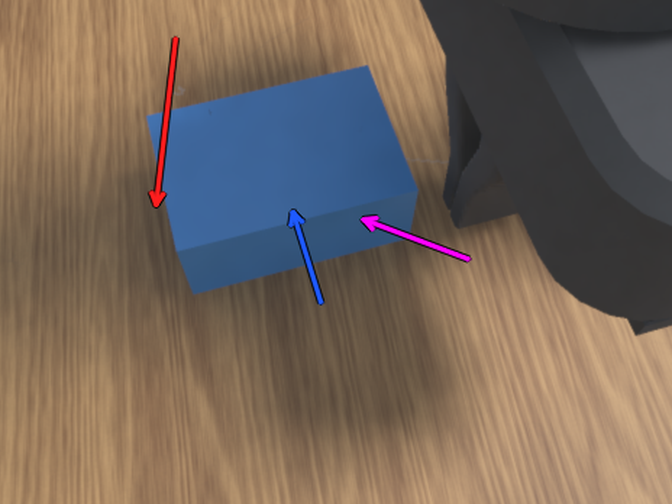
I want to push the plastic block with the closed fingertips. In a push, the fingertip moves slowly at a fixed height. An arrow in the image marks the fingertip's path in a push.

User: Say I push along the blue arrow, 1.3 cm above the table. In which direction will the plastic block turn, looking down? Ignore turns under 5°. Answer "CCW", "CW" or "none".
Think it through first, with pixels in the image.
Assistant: The push goes from [320, 302] to [293, 212].
In the image, it goes mostly up.
The center of mass is at [281, 178].
The push's line passes through the center of mass.
Pushing up, through the center of mass, slides it with almost no turn.
Answer: none
